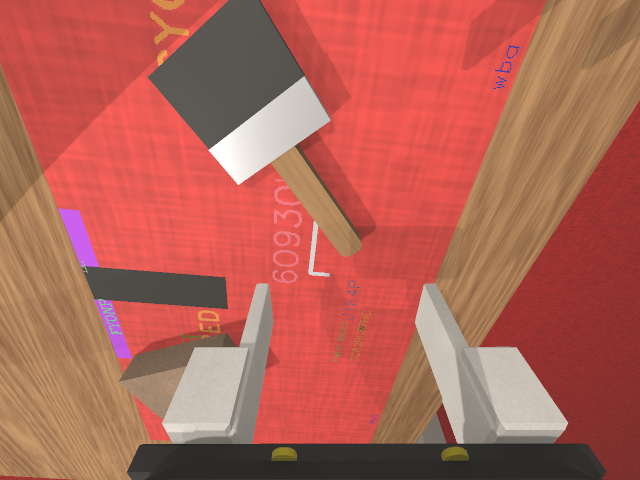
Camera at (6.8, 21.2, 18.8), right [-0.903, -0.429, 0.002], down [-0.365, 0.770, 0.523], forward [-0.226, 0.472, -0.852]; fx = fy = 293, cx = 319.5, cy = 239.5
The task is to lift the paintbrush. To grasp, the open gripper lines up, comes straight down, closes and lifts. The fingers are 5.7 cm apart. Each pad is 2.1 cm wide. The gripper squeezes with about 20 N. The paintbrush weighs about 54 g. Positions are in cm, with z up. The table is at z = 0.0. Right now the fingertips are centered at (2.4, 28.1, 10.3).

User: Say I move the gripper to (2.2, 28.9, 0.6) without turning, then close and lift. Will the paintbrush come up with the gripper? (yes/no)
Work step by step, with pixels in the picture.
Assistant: Open fingertips: (290, 210) and (373, 210)
Their height above the table: 0.6 cm
Way in: clear.
The fingers overlap it by 0.6 cm from their tips.
Width at the pads: 3.5 cm
Once gripped, the pads press on it head-on.
Weight: about 54 g
Center of mass: (271, 135), 6.0 cm horizontally from the middle of where it's gripped
The pads can hold that.
Answer: yes

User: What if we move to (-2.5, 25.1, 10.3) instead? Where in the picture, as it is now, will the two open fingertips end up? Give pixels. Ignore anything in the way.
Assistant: (422, 291) and (572, 290)

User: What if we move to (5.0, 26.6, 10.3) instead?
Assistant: (216, 248) and (381, 248)
